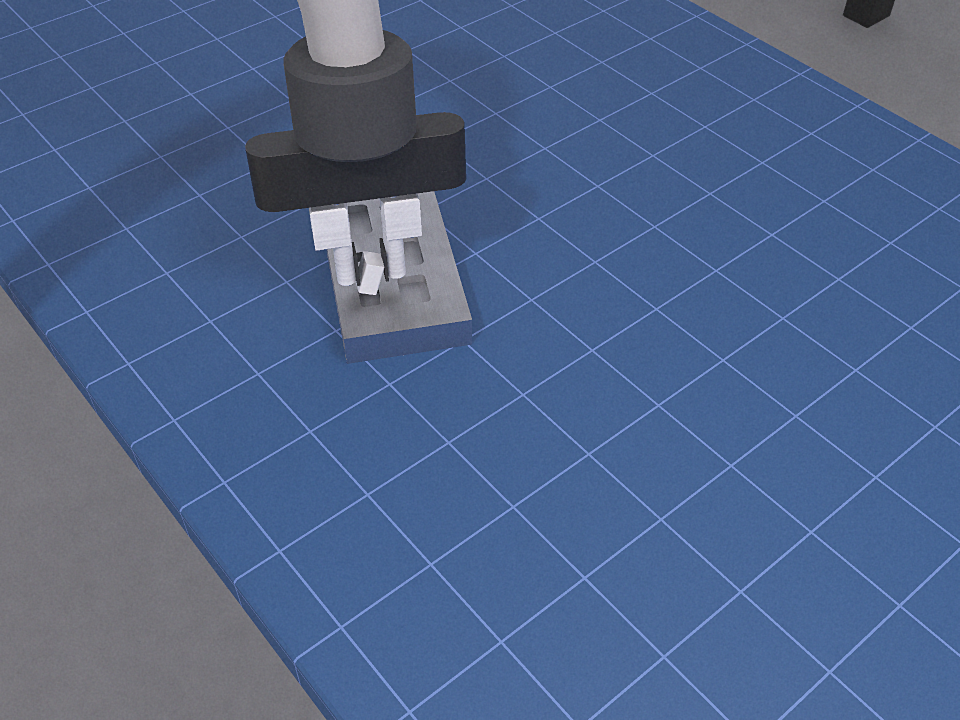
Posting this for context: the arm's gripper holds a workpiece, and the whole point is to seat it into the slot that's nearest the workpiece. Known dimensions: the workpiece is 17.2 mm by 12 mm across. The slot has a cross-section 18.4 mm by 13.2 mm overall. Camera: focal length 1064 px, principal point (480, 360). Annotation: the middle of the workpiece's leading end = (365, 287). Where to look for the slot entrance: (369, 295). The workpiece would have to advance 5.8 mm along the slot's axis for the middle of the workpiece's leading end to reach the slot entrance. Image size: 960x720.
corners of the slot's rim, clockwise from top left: (357, 287), (377, 284), (381, 304), (361, 307)

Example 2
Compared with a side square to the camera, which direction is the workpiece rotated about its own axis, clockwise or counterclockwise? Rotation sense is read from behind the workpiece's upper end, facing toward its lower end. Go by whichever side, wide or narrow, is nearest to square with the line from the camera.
counterclockwise
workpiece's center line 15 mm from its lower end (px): (371, 267)
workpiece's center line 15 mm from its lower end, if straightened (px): (363, 270)

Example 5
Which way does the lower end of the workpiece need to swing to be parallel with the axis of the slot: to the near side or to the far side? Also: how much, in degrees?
13 degrees to the far side
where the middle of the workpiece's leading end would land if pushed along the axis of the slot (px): (366, 293)

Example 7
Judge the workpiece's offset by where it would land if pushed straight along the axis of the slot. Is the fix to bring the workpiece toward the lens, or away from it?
Toward the lens, 2.2 mm.

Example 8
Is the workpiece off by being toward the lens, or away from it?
Away from the lens, 2.2 mm.
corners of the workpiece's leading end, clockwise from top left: (354, 278), (372, 281), (376, 295), (358, 293)
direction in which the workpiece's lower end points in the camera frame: [-0.30, 0.80, 0.51]
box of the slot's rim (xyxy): [357, 284, 381, 307]
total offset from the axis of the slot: 3.0 mm
